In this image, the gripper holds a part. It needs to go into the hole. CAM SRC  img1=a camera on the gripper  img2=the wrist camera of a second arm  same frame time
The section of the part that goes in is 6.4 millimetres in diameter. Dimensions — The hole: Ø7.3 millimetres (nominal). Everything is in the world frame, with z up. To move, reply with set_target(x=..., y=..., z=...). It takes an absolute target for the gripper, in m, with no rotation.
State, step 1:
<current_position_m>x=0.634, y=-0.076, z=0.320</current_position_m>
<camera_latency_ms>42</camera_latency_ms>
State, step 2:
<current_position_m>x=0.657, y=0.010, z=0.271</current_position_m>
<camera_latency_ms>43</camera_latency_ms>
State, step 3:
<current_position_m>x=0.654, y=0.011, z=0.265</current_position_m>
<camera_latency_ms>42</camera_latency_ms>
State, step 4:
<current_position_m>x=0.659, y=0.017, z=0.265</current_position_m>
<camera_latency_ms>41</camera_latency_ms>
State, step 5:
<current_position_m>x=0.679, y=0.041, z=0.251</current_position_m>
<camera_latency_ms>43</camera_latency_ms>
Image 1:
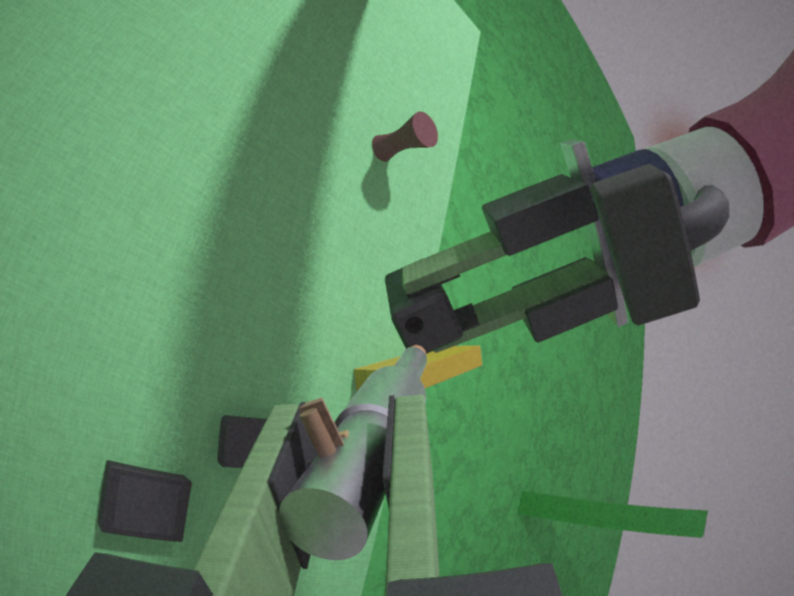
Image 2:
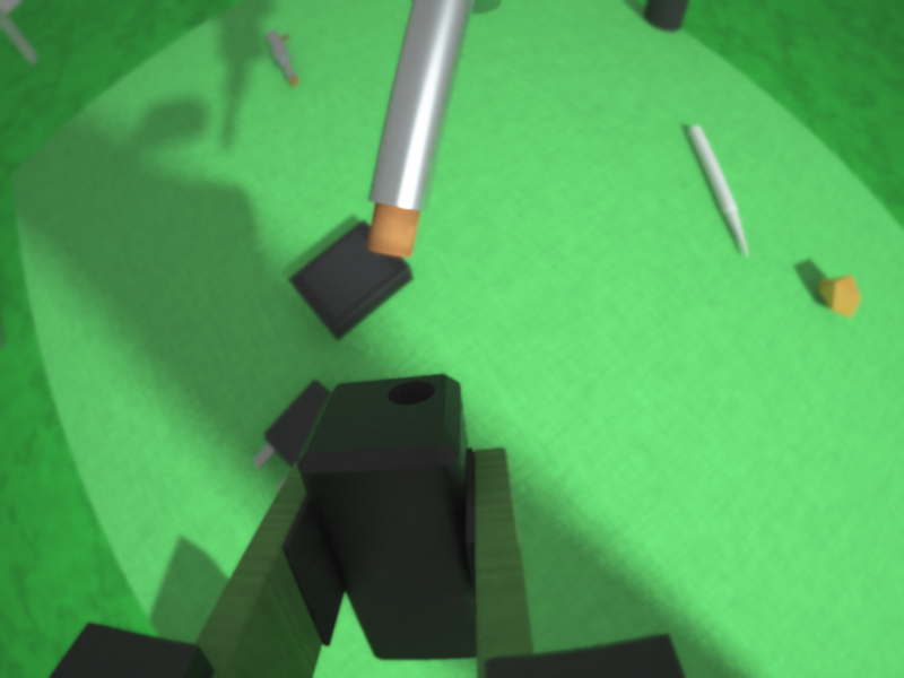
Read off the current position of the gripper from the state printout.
x=0.679, y=0.041, z=0.251
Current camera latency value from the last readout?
43 ms
